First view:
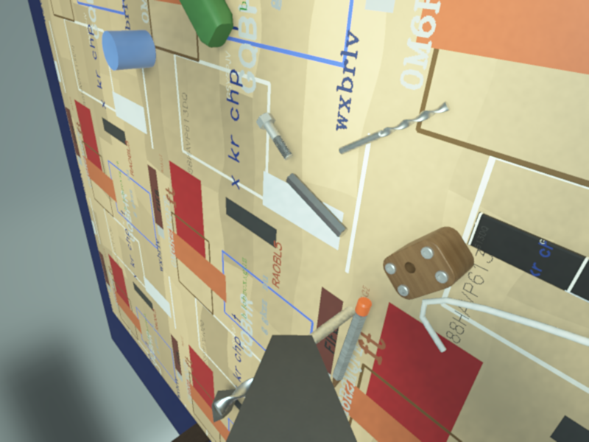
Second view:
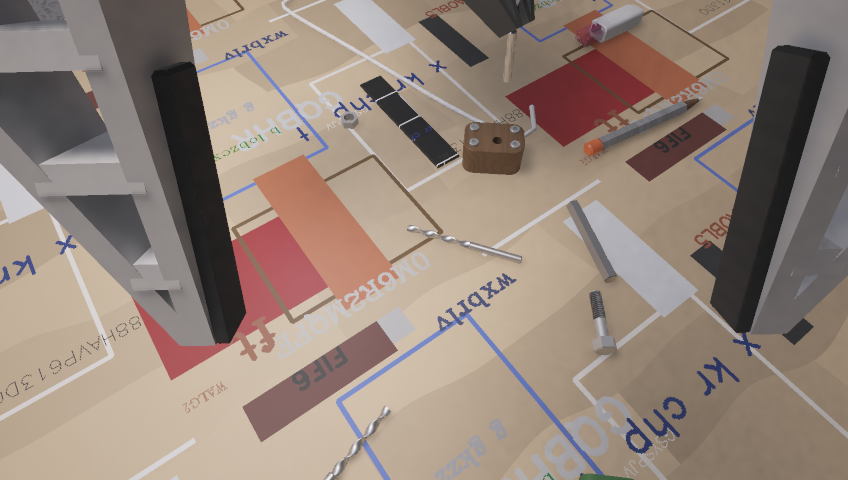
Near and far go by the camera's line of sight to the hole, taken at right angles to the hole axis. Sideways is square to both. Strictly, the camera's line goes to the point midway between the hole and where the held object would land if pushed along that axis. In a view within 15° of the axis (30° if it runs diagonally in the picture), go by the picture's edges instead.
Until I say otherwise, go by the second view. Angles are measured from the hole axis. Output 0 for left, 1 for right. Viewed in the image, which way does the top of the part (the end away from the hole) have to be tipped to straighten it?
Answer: 1
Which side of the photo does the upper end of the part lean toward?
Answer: The left.
